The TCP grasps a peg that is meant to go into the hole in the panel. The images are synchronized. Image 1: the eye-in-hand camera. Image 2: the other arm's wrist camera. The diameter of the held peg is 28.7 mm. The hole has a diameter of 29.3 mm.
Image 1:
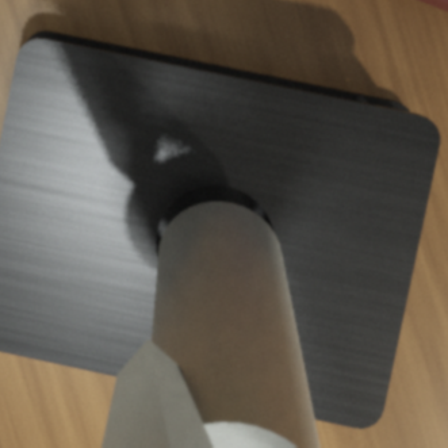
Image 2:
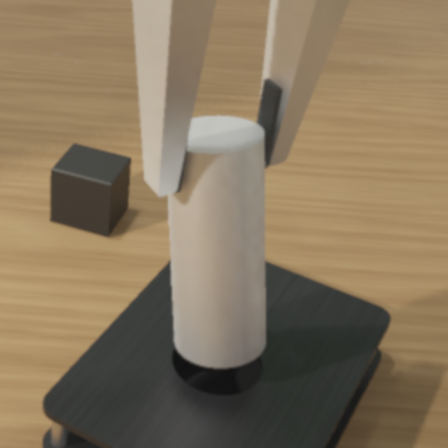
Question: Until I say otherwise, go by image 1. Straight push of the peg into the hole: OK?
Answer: No. Swing the peg's tail end 8° to the right and 7° toward the viewer, pivoting on its tip. Then slide it straight in.

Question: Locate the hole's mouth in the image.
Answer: (215, 244)

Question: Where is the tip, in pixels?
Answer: (219, 258)

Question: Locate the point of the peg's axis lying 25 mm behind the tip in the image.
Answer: (223, 323)

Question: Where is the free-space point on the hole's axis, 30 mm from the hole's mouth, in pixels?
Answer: (234, 297)

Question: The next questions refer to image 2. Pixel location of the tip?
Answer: (219, 340)

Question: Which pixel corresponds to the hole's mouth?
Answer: (217, 361)

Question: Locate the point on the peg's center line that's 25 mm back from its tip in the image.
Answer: (218, 271)

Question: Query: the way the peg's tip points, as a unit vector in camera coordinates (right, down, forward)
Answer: [0.06, 0.93, 0.36]

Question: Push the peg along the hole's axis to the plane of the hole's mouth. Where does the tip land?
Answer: (217, 360)

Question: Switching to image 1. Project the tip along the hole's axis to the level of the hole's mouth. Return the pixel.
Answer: (214, 244)
